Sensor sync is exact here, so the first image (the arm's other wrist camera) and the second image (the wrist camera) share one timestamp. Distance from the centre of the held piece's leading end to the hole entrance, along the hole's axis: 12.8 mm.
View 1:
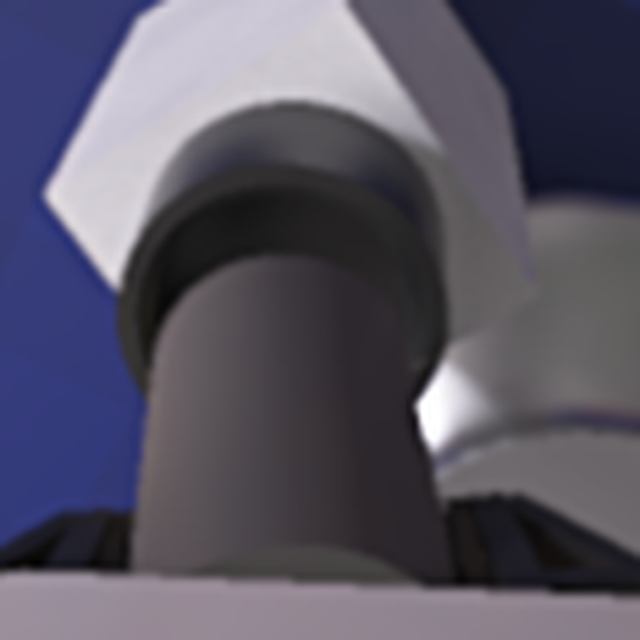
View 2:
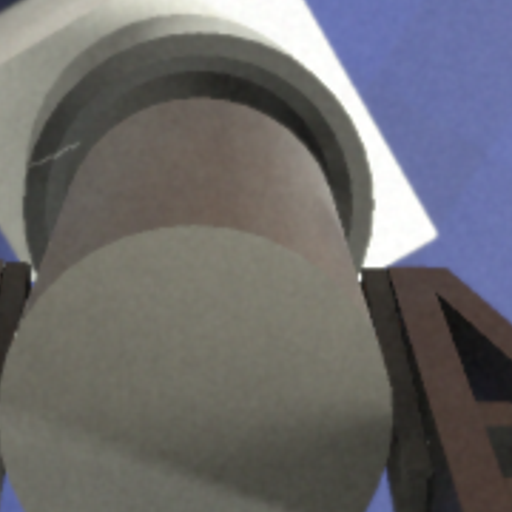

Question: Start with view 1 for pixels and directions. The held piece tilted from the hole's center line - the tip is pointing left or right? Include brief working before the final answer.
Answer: Tip at [283, 377]
30 mm back along its center line: [289, 535]
If it were straight, that would be at [259, 544]
The difference has a component of 28.4 px right
At about 12.92 px/mm, that's 28.4 / 12.92 = 2.2 mm
Its tail end leans asin(2.2 / 30) = 4° that way, so its tip points left
So: Left
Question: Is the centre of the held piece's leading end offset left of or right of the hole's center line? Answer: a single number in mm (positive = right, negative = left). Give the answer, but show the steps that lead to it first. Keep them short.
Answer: Tip at [283, 377], hole at [281, 322]
Gap along the axis ≈ 12.8 mm
Pushed straight in, it lands at [291, 321]
Its miss has a component of 10.0 px right
Scale that way ≈ 10.21 px/mm
Offset = 10.0 / 10.21 = 1.0 mm
So: +1.0
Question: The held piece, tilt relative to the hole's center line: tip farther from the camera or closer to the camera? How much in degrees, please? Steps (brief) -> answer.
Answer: If it were straight, the held piece would be seen about 26° from end-on
It's seen about 24° from end-on
Its tail end leans 26 - 24 = 2° closer to the camera, so its tip points farther from the camera
So: 2 deg farther
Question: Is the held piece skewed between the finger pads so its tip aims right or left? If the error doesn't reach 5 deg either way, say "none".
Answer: none
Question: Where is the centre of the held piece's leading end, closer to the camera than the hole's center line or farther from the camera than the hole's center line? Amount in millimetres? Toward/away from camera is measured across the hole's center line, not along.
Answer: 0.2 mm closer
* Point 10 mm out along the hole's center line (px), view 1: [274, 365]
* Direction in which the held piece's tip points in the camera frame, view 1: [0.03, -0.51, 0.86]
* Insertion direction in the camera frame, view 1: [0.11, -0.53, 0.84]
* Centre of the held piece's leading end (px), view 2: [199, 234]
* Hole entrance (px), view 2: [199, 208]
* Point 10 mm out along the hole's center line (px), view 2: [208, 228]
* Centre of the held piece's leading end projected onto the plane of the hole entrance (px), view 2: [189, 208]
